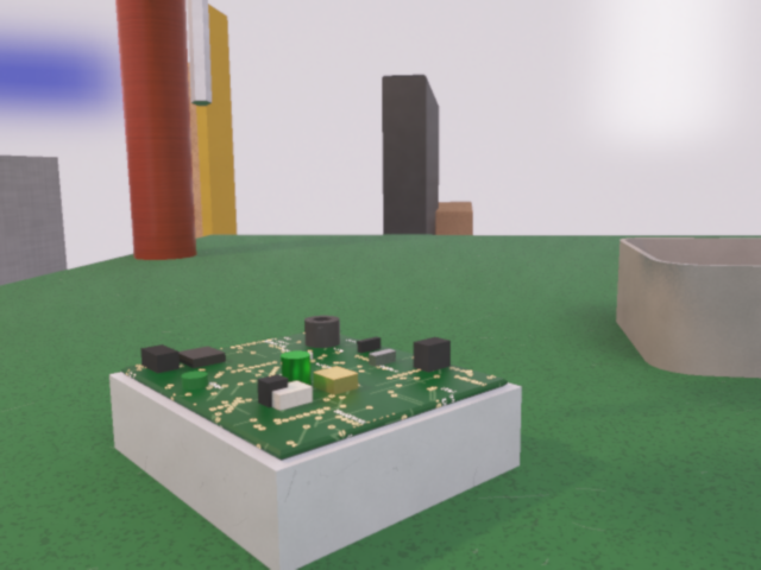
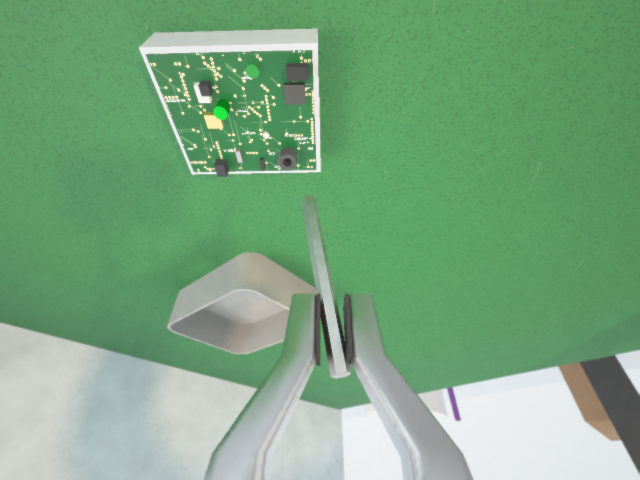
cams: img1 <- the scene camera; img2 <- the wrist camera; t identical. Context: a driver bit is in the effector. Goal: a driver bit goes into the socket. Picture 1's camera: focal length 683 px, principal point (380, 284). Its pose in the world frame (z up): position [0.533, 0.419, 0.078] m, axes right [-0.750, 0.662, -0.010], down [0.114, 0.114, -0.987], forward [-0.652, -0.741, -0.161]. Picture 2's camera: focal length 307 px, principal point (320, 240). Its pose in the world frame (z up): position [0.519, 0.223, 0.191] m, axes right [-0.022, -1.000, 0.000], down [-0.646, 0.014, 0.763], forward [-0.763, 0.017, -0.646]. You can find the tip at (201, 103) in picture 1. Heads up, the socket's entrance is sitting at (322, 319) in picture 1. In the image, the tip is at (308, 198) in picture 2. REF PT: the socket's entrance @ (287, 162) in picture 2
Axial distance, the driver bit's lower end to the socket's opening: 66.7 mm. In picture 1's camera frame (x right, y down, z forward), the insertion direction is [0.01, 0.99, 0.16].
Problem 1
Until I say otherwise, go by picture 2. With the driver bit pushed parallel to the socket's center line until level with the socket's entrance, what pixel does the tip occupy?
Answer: (311, 115)

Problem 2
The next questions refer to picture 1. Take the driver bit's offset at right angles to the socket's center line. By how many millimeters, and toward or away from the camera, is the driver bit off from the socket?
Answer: 2.3 mm toward the camera.

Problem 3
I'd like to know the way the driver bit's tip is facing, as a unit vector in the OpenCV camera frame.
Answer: [0.04, 1.00, -0.02]

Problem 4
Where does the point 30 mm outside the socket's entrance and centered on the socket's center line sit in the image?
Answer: (319, 225)

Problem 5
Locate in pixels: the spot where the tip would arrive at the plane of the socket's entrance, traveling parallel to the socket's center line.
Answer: (212, 325)

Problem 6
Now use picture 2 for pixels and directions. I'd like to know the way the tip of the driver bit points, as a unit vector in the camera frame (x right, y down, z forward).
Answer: [-0.16, -0.81, 0.57]

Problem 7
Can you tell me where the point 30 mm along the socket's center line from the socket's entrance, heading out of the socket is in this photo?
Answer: (283, 195)

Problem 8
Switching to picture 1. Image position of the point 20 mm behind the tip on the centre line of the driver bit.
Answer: (198, 36)

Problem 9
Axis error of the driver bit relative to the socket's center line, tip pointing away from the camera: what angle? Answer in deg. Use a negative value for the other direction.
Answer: -10

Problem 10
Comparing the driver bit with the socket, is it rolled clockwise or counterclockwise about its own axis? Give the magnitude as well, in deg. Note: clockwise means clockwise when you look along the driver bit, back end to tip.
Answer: 1° clockwise
